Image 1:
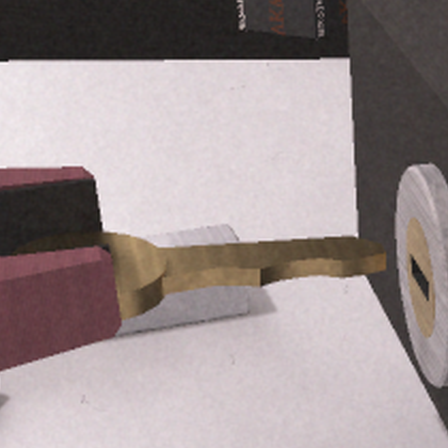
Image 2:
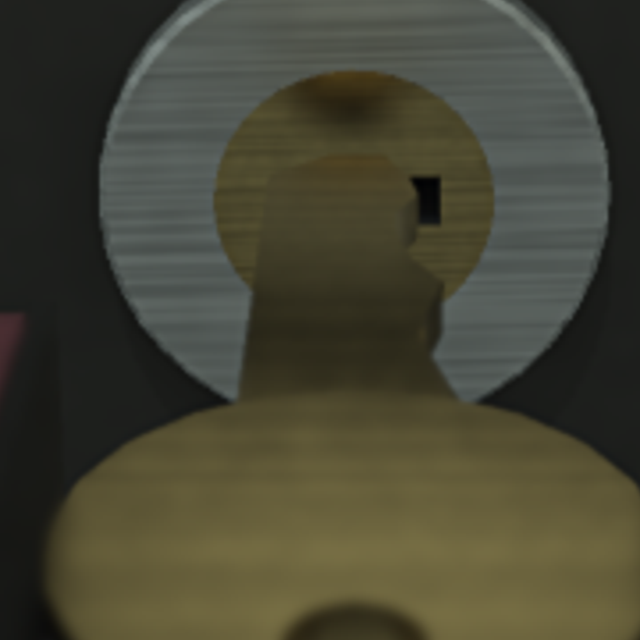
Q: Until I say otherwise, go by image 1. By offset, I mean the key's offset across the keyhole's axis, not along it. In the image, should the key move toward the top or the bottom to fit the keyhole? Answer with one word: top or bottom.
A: bottom
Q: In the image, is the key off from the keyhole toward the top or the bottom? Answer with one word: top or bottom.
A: top
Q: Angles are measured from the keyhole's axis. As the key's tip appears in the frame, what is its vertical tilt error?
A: Tip tilted down
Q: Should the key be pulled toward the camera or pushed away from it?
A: pushed
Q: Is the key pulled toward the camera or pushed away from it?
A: pulled
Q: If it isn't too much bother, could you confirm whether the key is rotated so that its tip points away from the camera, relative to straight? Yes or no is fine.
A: Yes
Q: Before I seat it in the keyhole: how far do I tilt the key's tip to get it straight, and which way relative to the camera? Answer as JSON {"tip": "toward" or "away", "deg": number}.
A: {"tip": "toward", "deg": 1.5}
